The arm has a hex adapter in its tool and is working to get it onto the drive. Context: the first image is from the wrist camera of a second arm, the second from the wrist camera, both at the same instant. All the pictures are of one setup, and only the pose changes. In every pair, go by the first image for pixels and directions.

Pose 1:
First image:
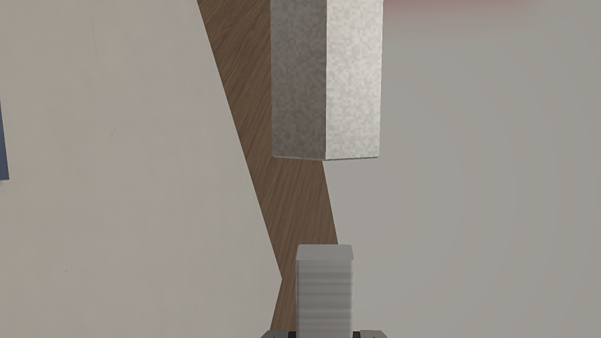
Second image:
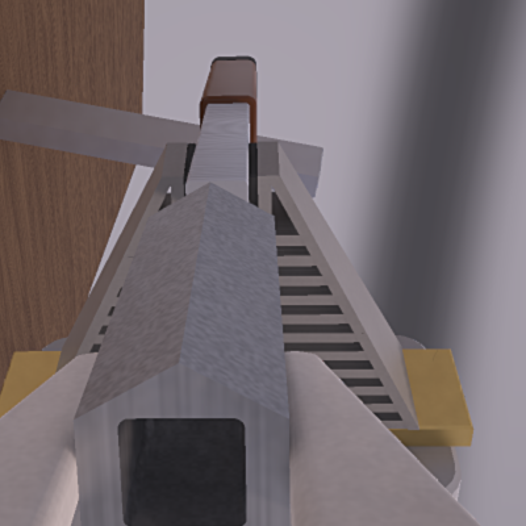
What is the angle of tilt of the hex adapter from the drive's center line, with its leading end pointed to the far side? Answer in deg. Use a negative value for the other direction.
0

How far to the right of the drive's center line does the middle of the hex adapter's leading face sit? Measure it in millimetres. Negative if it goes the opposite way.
0.0

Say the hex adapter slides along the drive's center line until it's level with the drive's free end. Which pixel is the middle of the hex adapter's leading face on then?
(325, 251)

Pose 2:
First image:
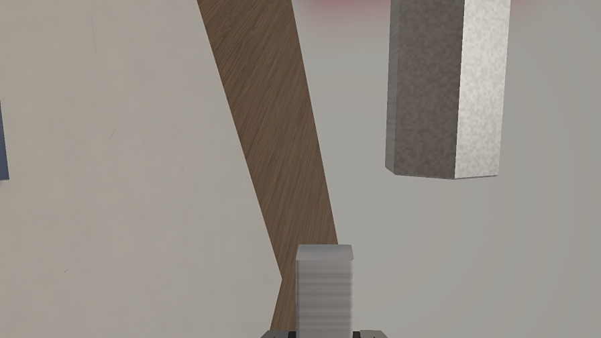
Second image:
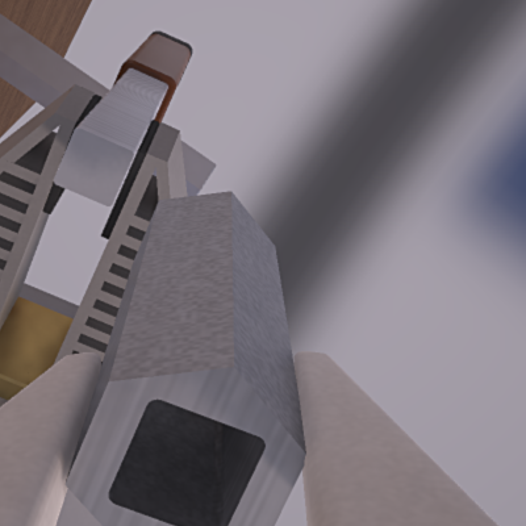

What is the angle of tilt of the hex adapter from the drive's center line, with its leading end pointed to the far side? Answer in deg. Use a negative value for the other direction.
-1

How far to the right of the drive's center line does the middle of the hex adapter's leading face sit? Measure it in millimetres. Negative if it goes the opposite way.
18.8

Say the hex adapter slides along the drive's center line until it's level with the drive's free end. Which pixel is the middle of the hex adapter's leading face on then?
(434, 253)
